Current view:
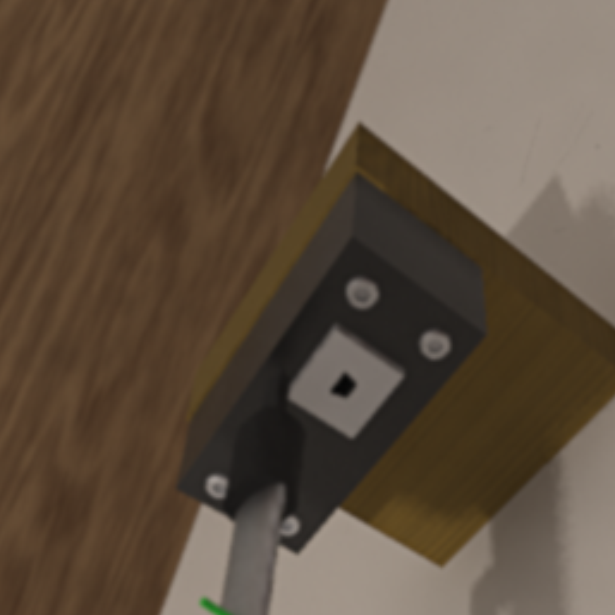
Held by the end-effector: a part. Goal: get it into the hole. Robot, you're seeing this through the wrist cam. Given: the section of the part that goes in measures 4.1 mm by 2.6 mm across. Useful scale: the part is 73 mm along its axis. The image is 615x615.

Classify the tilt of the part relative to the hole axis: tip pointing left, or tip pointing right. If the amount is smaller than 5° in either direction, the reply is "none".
none

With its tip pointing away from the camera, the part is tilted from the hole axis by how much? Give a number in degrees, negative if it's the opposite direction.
-1

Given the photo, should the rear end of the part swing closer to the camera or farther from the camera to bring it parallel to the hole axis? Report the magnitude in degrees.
closer, 1°

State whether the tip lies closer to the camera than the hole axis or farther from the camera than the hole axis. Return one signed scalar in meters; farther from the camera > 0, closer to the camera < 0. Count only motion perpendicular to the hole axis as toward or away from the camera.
-0.0002

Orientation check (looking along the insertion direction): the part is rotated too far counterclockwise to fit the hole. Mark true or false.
False

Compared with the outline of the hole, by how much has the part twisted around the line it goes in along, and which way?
Clockwise, 10°.
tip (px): (279, 380)
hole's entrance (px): (344, 386)
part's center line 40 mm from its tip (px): (251, 564)
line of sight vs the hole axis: 33°
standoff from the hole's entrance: 0.0015 m
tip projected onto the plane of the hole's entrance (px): (280, 375)
